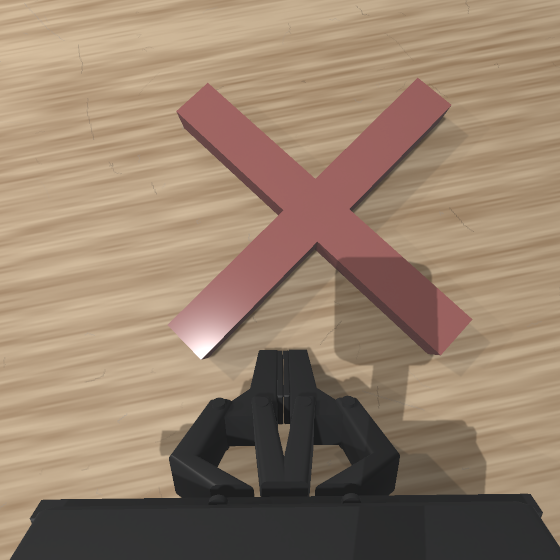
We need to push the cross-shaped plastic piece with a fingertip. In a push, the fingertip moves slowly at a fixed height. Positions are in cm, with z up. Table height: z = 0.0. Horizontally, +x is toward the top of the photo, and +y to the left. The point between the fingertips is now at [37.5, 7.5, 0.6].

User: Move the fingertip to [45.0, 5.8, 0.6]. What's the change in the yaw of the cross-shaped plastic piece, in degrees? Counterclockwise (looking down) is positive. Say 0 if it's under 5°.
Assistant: 0
